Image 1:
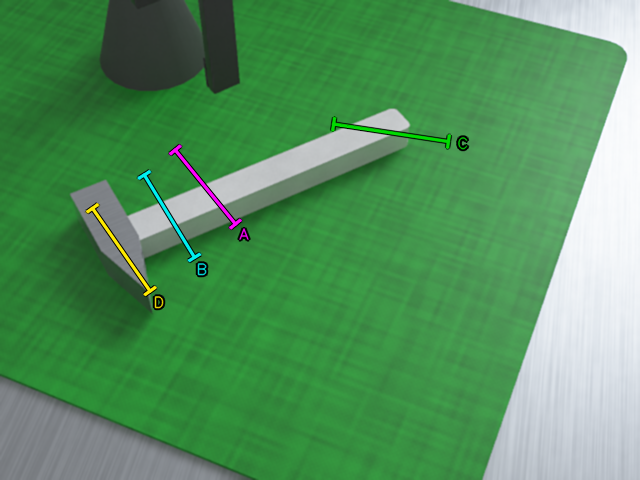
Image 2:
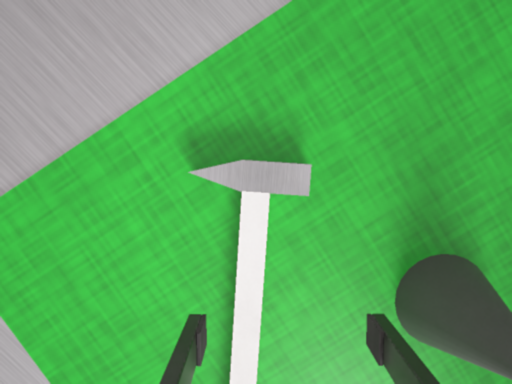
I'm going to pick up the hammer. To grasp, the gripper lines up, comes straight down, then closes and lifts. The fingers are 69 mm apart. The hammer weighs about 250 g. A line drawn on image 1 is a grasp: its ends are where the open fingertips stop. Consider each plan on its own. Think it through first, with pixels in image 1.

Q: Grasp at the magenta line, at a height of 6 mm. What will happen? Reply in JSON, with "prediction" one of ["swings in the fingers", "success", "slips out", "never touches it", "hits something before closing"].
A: Open fingertips: [175, 149] and [235, 224]
Way in: clear.
The fingers overlap it by 9 mm from their tips.
Width at the pads: 20 mm
Once gripped, the pads press on it head-on.
Weight: about 250 g
Center of mass: [134, 231], 49 mm horizontally from the middle of where it's gripped
The pads can hold that.
Answer: {"prediction": "success"}

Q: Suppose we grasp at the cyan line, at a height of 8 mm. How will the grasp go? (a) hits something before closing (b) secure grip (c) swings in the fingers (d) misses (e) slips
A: Open fingertips: [144, 174] and [194, 257]
Way in: clear.
The fingers overlap it by 7 mm from their tips.
Width at the pads: 19 mm
Once gripped, the pads press on it head-on.
Weight: about 250 g
Center of mass: [134, 231], 21 mm horizontally from the middle of where it's gripped
The pads can hold that.
Answer: b
